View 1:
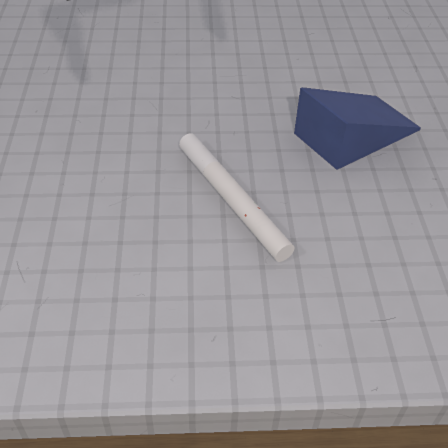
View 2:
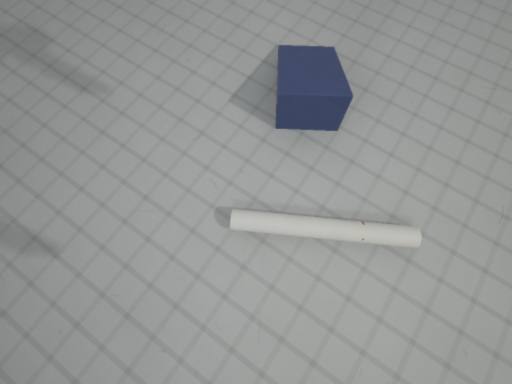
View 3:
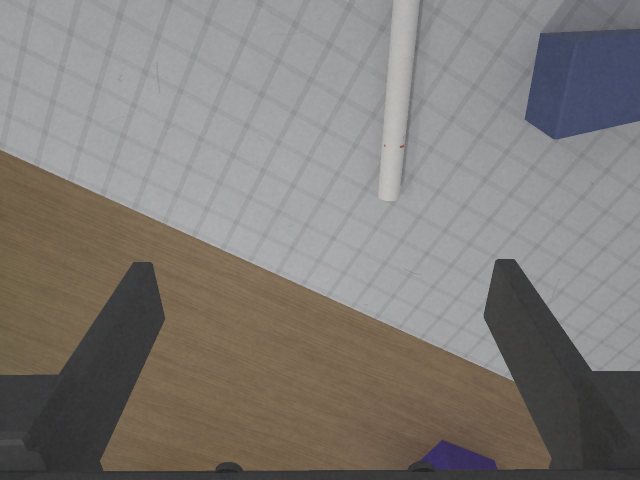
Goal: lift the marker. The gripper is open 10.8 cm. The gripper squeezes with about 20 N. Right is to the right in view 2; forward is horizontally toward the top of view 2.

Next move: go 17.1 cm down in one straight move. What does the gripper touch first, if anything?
Nothing
